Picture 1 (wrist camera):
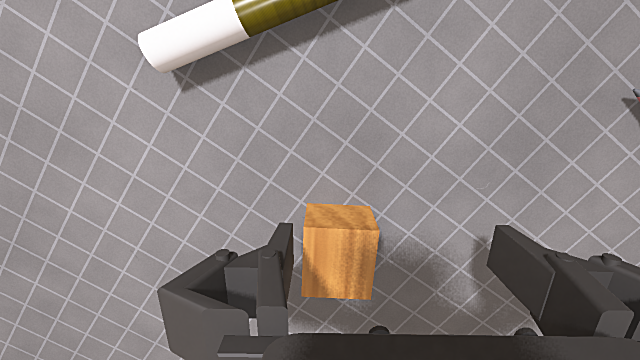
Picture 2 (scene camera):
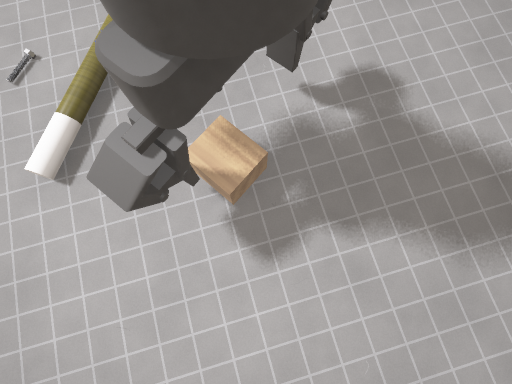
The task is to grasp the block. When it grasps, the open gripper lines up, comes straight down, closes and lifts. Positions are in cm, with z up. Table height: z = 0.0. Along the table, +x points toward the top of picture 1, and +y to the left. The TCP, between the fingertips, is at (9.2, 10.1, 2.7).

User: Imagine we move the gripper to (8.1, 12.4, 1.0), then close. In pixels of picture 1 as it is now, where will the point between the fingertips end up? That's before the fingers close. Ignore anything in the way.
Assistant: (336, 246)

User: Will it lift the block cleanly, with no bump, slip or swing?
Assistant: Yes

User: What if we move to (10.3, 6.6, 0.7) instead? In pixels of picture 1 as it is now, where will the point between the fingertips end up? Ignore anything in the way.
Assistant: (454, 203)

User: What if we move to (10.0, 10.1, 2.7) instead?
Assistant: (393, 228)

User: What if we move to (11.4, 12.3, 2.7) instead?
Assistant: (343, 198)

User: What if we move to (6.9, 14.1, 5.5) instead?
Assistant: (296, 340)
